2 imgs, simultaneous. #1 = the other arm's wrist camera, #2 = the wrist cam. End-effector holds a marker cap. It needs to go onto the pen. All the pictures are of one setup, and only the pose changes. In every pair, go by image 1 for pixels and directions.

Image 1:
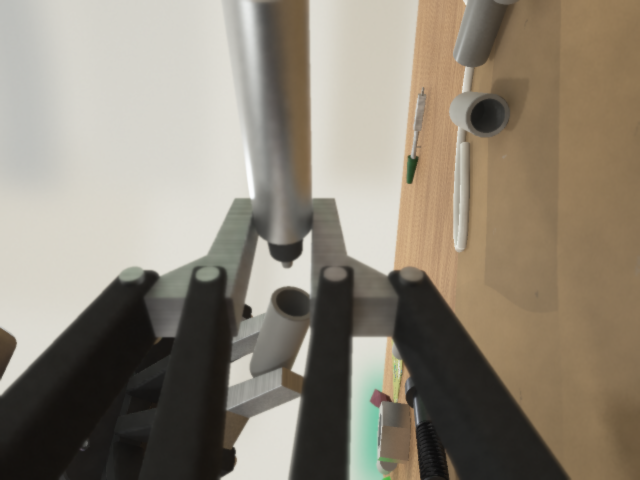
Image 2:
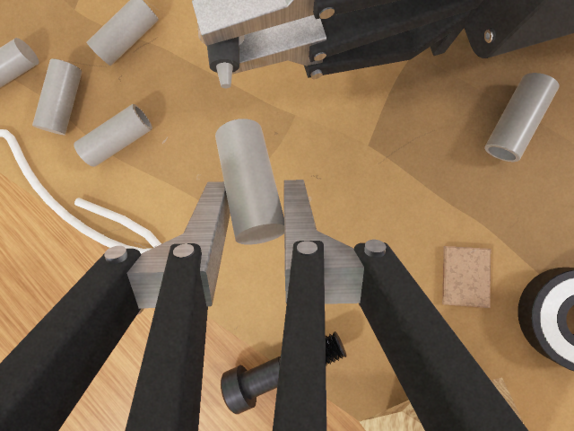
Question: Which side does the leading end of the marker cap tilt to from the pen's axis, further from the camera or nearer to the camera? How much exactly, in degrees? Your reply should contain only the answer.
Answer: 7° further
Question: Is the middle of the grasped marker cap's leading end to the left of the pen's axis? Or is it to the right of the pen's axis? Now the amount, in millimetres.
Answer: 1.1 mm right
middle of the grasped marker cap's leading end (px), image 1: [293, 302]
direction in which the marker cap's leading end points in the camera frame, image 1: [0.28, -0.77, -0.57]

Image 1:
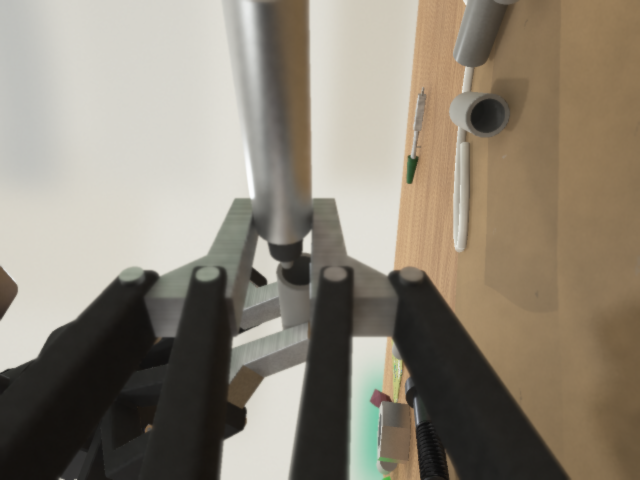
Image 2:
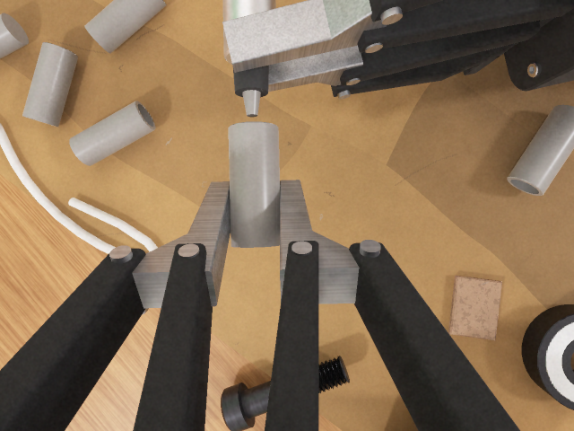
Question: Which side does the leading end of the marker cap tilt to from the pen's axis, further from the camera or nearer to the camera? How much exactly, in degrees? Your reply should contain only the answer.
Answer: 0°
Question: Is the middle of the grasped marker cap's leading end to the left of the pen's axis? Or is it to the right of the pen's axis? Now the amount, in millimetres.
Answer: 4.0 mm right
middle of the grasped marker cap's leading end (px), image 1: [301, 270]
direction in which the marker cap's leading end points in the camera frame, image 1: [0.00, -0.70, -0.72]

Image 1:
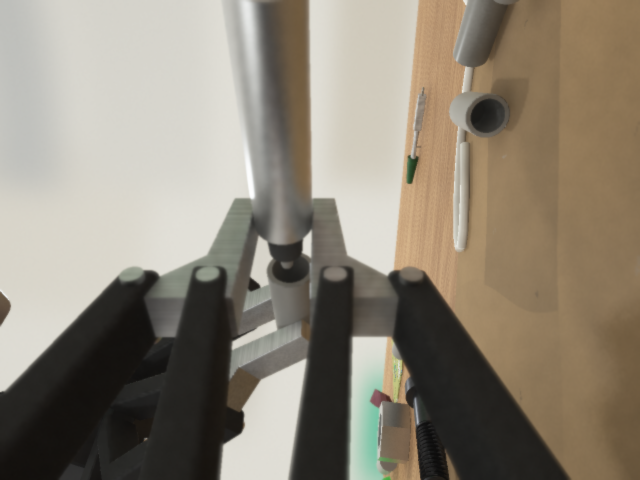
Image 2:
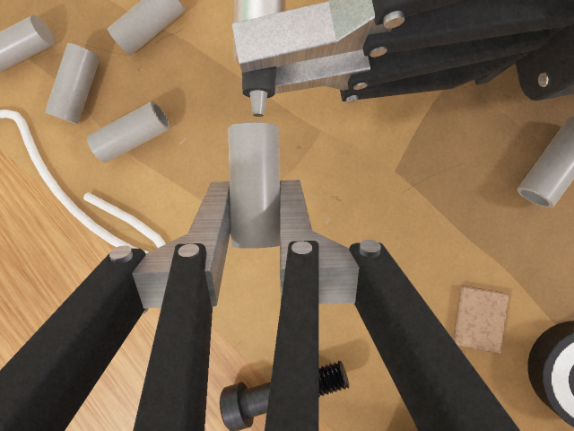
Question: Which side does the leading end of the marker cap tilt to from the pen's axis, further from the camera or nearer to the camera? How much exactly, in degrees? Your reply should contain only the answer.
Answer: 3° further
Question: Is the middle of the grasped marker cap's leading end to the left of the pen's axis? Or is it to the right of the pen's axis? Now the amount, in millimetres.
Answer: 1.0 mm right
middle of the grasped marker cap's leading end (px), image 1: [290, 268]
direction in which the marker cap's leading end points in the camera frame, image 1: [-0.04, -0.73, -0.69]

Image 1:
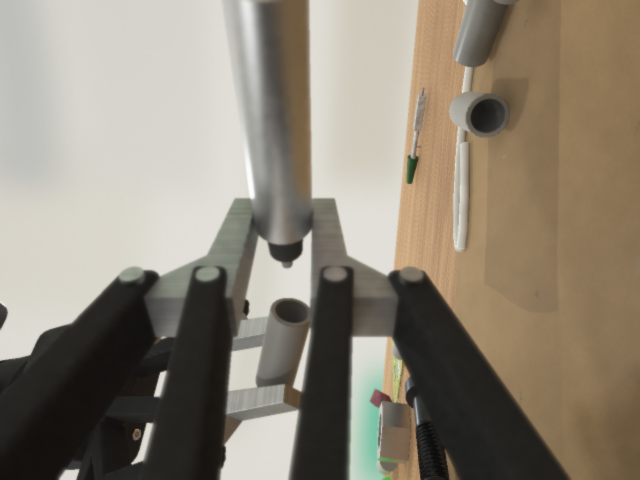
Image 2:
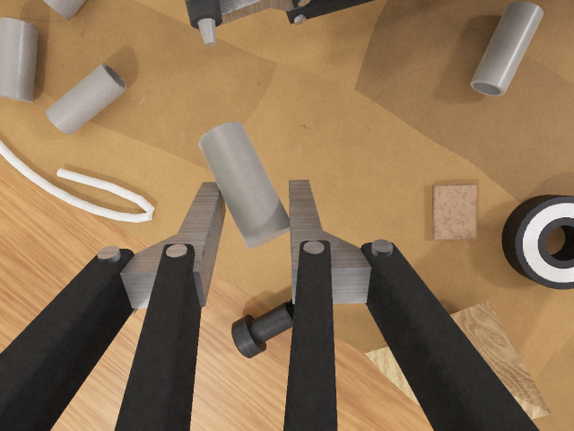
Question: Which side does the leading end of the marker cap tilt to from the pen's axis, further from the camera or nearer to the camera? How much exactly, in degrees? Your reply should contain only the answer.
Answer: 14° further
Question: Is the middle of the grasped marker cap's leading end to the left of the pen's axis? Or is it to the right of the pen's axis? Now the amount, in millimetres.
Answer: 0.2 mm right
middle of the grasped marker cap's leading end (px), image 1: [291, 311]
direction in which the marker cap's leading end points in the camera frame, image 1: [0.22, -0.85, -0.48]

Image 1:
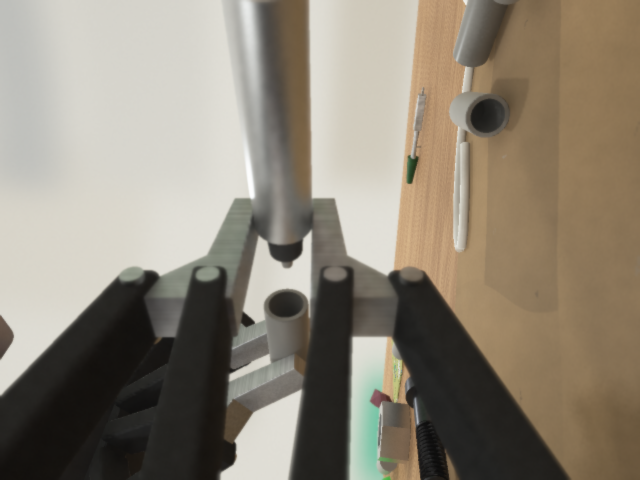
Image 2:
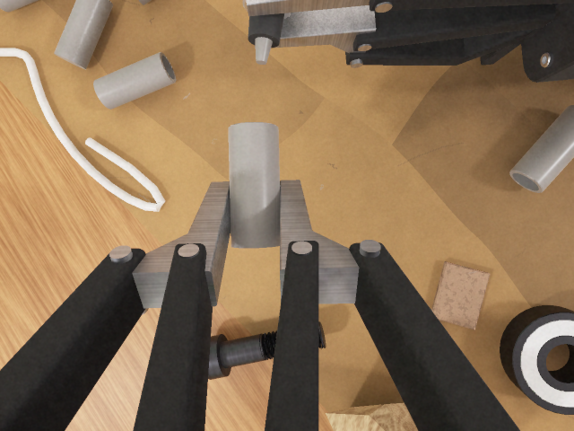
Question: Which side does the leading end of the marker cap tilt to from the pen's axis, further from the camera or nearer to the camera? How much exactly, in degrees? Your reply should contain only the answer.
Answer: 8° further
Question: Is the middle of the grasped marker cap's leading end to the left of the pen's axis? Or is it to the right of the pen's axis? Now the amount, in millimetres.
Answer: 1.5 mm left
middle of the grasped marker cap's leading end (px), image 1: [286, 304]
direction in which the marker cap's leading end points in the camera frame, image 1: [-0.01, -0.79, -0.61]

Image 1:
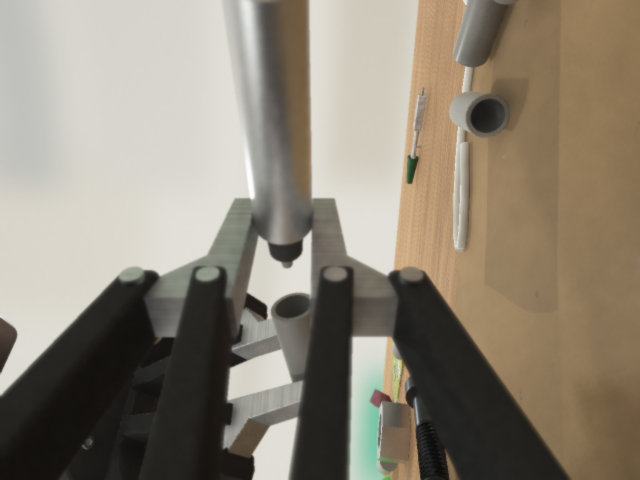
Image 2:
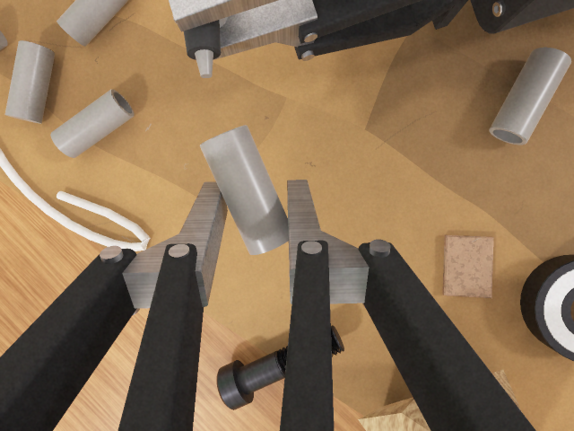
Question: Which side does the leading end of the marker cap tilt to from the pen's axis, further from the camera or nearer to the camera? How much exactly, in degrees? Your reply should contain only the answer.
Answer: 19° further
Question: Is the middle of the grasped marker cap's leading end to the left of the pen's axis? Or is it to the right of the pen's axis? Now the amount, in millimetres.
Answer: 0.7 mm right
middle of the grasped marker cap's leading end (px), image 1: [292, 306]
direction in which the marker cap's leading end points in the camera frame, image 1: [-0.19, -0.86, -0.47]
